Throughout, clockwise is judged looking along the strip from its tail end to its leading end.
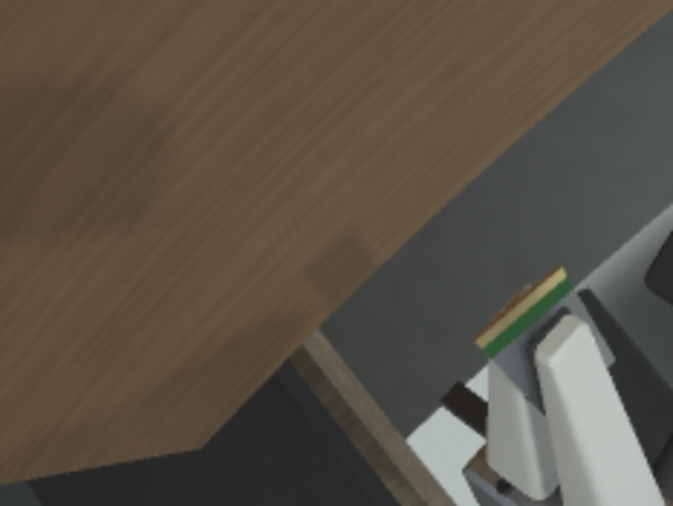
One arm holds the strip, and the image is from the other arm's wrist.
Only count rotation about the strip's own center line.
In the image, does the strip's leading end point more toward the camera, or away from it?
Toward
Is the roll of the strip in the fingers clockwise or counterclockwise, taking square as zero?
Counterclockwise
